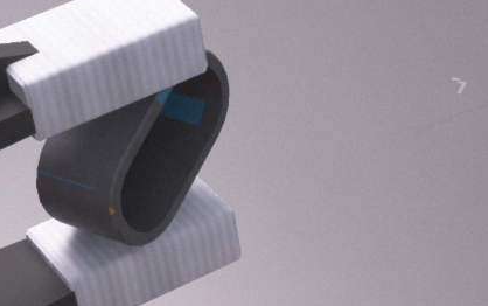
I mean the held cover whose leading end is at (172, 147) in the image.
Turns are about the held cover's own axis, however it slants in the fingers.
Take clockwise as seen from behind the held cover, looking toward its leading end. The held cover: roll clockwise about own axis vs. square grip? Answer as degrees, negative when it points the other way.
26
